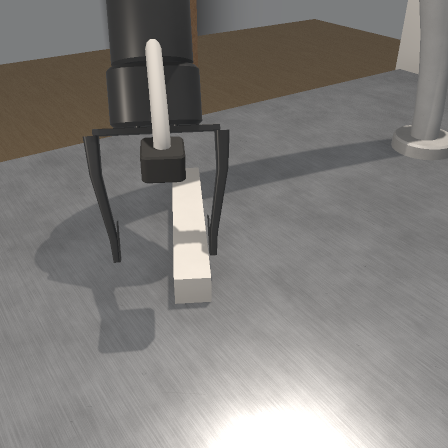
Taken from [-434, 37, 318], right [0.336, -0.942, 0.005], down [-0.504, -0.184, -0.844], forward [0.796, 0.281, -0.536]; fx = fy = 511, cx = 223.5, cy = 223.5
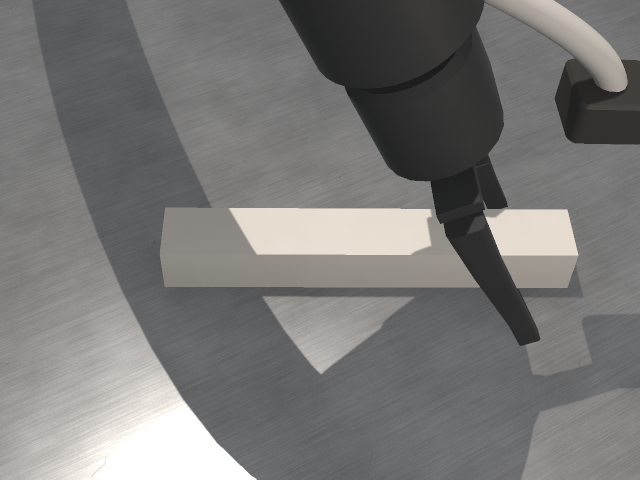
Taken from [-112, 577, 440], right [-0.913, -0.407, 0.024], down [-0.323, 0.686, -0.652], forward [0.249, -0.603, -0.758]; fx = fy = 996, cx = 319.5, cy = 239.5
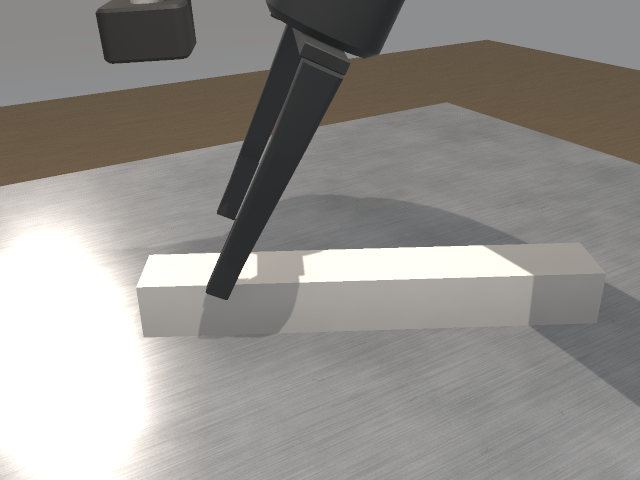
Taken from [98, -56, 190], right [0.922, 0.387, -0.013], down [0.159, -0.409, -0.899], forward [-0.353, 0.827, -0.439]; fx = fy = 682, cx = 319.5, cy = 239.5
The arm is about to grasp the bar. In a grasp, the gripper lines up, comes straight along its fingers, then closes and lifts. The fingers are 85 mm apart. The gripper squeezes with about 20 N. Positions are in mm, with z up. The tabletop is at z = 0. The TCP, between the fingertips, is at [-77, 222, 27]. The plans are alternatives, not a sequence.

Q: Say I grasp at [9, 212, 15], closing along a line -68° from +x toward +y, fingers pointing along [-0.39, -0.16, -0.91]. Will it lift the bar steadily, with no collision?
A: Yes.

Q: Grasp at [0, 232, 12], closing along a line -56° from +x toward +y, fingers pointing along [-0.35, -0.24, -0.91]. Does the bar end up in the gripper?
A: Yes

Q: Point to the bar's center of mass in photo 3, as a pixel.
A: [369, 288]

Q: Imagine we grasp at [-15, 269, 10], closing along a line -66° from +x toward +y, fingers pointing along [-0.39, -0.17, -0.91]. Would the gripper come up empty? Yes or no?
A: Yes

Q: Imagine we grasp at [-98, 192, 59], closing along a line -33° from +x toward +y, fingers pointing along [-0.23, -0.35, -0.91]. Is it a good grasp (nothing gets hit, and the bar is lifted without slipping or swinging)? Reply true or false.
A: false

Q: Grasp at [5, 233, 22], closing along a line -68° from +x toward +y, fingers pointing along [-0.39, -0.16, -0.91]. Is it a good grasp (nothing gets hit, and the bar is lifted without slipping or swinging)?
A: Yes.
